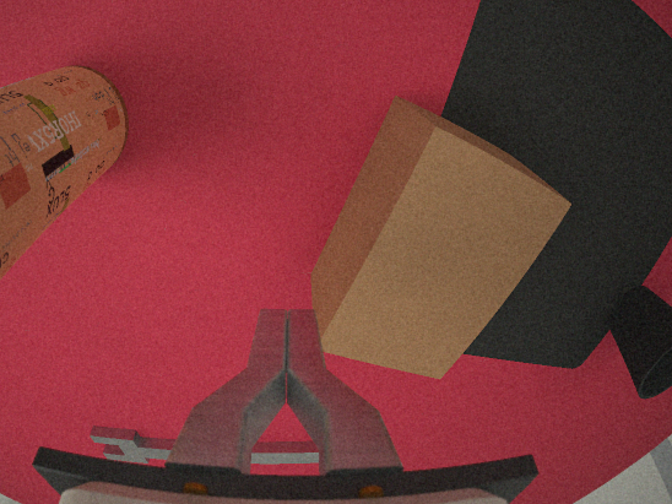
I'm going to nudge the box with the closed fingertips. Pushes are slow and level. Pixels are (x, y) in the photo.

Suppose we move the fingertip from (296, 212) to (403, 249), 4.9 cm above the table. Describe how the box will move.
It slides along with almost no turn.
